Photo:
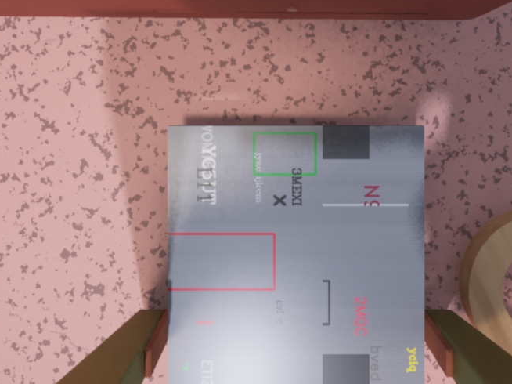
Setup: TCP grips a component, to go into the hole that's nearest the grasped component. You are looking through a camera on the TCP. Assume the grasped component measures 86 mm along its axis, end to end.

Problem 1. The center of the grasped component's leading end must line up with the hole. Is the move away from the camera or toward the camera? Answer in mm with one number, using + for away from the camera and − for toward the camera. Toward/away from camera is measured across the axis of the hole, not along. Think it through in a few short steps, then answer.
Tip at [295, 125], hole at [291, 12]
Gap along the axis ≈ 22.4 mm
Pushed straight in, it lands at [296, 19]
Its miss has a component of 7.0 px away from the camera
Scale that way ≈ 1.11 px/mm
Offset = 7.0 / 1.11 = 6.3 mm
=> -6.3
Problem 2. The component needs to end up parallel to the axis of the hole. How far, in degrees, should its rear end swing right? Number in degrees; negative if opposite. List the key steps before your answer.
Tip at [295, 125]
50 mm back along its center line: [295, 361]
If it were straight, that would be at [294, 364]
The difference has a component of 1.4 px right
At about 4.76 px/mm, that's 1.4 / 4.76 = 0.3 mm
Its rear end leans asin(0.3 / 50) = 0° that way
=> 0
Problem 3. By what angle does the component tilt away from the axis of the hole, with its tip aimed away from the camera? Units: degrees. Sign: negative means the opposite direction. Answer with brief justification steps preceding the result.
If it were straight, the component would be seen about 92° from end-on
It's seen about 93° from end-on
Its rear end leans 93 - 92 = 1° away from the camera, so its tip points toward the camera
=> -1
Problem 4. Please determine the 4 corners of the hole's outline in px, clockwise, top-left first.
[158, 10], [424, 13], [421, 14], [160, 12]
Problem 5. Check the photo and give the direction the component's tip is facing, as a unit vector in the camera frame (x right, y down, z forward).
[0.00, -1.00, 0.00]
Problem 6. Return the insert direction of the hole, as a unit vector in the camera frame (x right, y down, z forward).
[0.01, -1.00, 0.02]
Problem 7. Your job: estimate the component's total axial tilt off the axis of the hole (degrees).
1 degree
